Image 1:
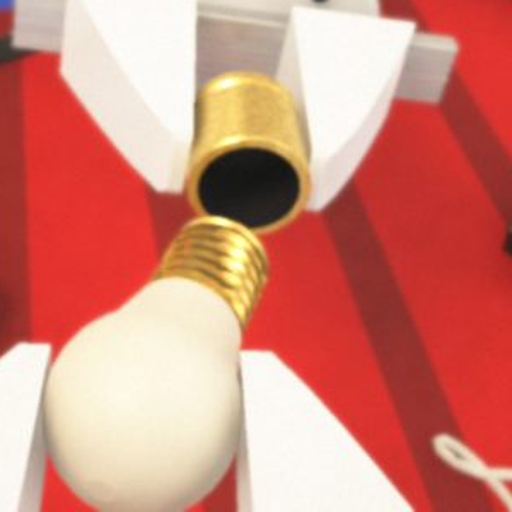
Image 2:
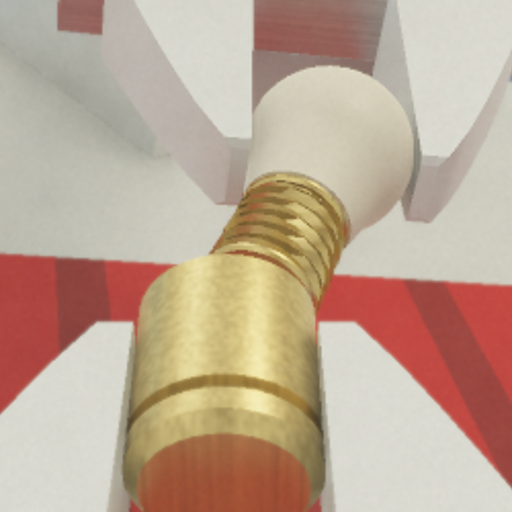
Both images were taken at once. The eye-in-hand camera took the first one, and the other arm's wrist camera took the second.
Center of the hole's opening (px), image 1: [248, 189]
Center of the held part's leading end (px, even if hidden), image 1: [222, 255]
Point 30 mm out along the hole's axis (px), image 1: [260, 314]
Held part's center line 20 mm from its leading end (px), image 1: [180, 336]
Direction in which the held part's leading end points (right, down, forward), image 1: [0.36, -0.47, 0.81]
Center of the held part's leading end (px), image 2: [256, 295]
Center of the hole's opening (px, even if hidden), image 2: [227, 316]
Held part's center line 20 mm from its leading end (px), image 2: [301, 205]
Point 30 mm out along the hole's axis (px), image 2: [230, 163]
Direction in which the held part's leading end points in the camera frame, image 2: [-0.34, 0.47, -0.82]
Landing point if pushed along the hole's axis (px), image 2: [257, 355]
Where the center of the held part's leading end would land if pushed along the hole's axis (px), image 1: [220, 216]
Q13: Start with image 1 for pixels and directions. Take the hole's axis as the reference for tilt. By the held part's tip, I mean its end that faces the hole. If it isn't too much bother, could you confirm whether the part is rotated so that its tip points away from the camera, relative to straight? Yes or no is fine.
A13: Yes
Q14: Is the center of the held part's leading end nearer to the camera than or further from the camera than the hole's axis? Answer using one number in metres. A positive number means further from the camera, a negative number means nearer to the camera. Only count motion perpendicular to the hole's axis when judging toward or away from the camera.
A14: 0.0057
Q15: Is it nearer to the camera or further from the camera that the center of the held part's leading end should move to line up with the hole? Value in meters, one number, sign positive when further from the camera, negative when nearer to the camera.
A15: -0.0057
